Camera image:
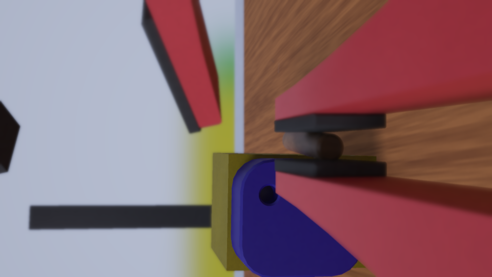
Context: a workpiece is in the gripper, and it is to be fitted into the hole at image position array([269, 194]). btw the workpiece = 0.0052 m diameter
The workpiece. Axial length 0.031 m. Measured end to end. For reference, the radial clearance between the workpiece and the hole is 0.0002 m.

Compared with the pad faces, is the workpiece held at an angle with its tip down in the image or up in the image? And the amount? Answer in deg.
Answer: Up, 3.4°

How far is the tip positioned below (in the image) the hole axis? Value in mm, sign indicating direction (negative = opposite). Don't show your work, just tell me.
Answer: -16.3

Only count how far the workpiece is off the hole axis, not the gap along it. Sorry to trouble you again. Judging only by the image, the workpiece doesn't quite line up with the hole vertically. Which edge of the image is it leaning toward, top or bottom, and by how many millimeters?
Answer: Top, 16.3 mm

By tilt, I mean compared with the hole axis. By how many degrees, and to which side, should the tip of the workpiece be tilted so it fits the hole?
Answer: 2.3° to the left

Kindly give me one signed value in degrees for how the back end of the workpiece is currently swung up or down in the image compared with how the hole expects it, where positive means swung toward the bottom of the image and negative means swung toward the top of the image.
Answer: +3.4°

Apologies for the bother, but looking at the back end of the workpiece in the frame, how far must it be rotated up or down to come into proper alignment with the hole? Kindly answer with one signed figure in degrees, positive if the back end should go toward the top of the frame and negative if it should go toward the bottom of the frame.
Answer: +3.4°

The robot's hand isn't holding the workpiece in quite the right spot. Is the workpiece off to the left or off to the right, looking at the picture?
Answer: It's off to the left.

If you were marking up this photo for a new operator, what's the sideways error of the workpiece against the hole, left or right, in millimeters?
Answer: Left, 2.8 mm
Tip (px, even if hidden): [292, 139]
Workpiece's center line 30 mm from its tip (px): [329, 147]
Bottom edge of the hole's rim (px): [269, 204]
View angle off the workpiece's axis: 13.5°
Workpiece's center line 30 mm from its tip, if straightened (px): [336, 138]
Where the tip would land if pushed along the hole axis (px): [260, 141]
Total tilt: 4.1°
